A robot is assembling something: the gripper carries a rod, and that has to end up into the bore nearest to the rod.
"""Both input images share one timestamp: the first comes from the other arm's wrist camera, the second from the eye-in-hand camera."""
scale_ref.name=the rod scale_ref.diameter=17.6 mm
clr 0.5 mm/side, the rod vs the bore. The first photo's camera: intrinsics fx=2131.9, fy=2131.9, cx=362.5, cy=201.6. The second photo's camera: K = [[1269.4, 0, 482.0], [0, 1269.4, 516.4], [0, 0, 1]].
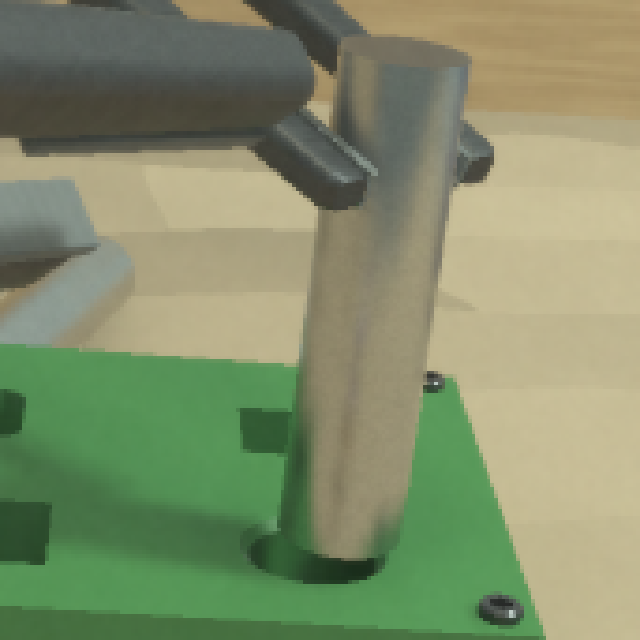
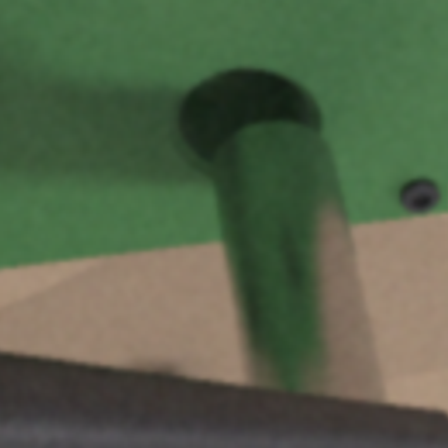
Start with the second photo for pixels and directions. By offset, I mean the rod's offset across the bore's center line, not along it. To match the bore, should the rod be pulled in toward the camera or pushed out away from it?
Pulled in
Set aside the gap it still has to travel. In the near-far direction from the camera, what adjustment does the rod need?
Move it nearer the camera.
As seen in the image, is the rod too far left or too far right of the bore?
Too far right
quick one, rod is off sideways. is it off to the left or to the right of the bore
to the right
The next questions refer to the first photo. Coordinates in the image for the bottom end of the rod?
[339, 530]
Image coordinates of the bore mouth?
[313, 549]
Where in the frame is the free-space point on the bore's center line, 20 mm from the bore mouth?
[328, 420]
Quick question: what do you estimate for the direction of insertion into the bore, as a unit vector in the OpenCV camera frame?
[-0.11, 0.95, 0.28]
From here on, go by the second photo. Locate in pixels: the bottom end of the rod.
[273, 169]
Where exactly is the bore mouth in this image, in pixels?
[246, 128]
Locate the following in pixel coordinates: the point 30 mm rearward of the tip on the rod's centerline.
[305, 335]
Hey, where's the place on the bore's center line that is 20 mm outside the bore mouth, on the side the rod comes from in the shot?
[263, 233]
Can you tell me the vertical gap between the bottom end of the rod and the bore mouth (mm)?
5.0 mm
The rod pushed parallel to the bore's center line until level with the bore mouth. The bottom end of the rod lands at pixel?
[269, 144]
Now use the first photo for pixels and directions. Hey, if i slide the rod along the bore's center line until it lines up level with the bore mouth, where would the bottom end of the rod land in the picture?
[335, 562]
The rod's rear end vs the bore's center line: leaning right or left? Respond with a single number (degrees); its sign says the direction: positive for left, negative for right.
-1
